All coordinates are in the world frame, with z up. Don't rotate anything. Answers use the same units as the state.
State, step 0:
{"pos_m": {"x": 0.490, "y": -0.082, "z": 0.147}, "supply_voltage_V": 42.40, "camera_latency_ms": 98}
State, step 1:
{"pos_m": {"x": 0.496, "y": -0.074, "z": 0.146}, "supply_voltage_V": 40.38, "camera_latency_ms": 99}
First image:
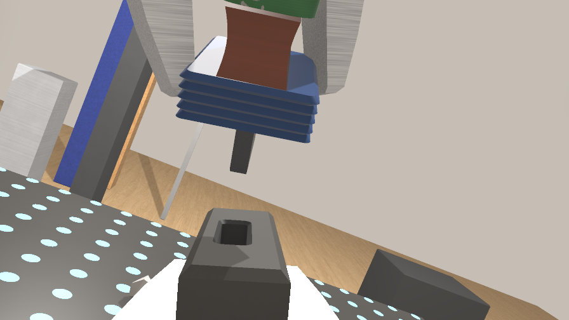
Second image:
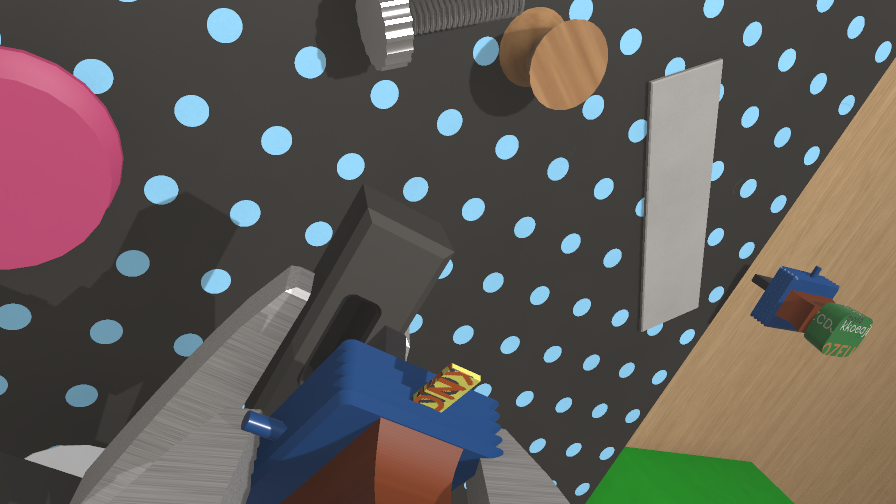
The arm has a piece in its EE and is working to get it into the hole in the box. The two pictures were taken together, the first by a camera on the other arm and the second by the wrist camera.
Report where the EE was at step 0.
{"x": 0.490, "y": -0.082, "z": 0.147}
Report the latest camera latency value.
99 ms
